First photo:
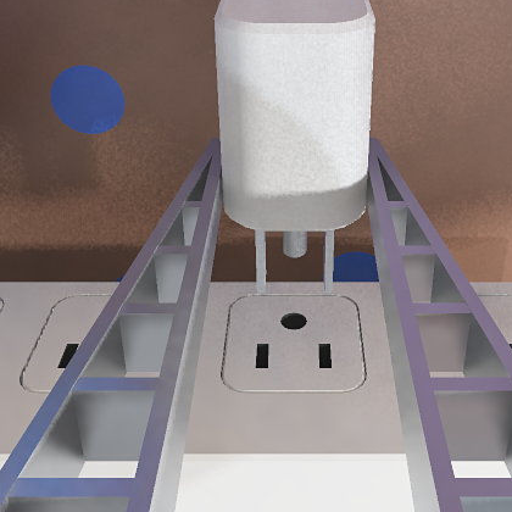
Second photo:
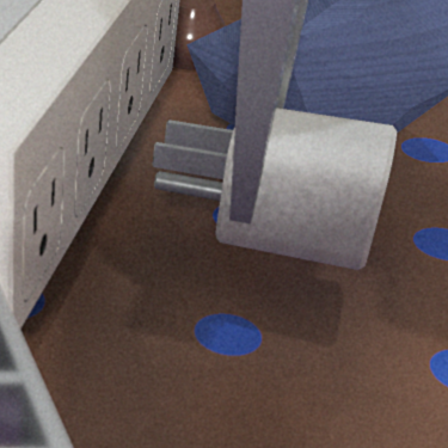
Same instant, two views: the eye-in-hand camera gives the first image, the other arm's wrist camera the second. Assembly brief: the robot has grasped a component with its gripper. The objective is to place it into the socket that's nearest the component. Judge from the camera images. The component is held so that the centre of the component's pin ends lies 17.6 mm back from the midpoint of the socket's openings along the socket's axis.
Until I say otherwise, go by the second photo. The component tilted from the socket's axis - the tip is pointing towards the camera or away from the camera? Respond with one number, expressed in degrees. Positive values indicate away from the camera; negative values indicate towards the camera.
0
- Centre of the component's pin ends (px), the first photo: (294, 269)
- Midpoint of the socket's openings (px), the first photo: (293, 339)
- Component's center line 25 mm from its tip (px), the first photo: (294, 155)
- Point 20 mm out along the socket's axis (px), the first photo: (293, 259)
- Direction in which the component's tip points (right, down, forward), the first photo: [0.00, 0.89, 0.45]
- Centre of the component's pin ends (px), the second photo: (158, 160)
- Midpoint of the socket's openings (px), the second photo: (92, 148)
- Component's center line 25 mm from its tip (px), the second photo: (256, 177)
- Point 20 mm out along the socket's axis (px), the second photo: (167, 161)
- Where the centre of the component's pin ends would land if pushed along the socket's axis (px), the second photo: (92, 148)
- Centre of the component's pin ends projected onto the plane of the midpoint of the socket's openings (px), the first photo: (294, 338)

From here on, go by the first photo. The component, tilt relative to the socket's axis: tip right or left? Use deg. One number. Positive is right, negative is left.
0
